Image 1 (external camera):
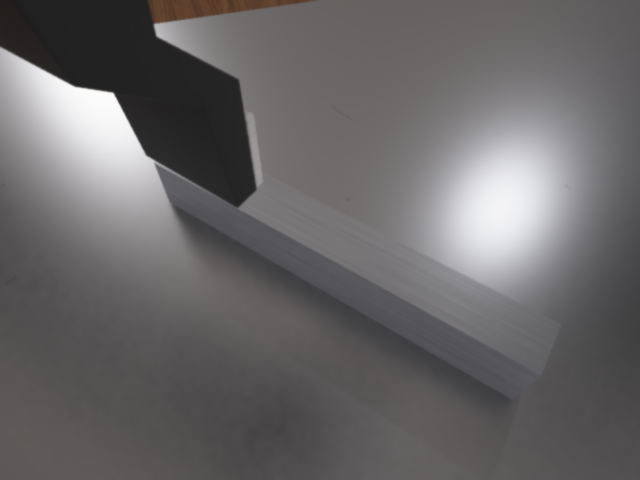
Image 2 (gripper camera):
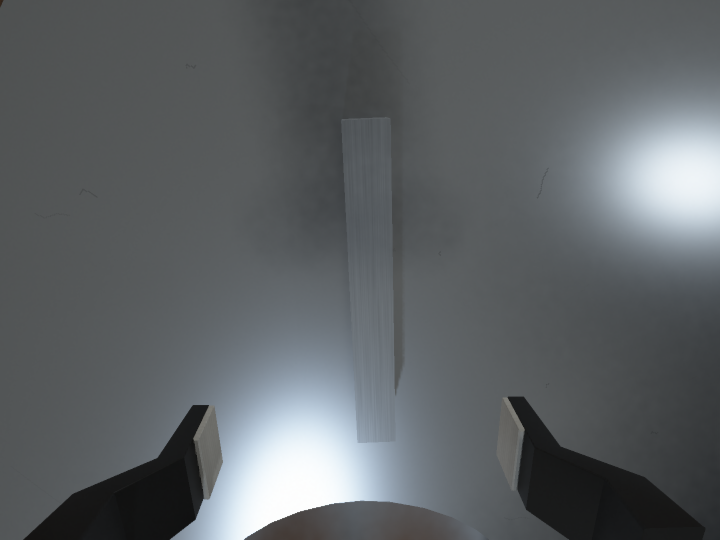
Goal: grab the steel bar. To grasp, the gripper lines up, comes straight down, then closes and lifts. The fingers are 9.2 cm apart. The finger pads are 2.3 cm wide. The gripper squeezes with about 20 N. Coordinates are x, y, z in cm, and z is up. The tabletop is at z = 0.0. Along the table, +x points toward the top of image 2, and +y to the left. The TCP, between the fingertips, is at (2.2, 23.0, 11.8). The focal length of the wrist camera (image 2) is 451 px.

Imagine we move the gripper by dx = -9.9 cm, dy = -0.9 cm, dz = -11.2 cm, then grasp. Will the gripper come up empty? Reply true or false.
true
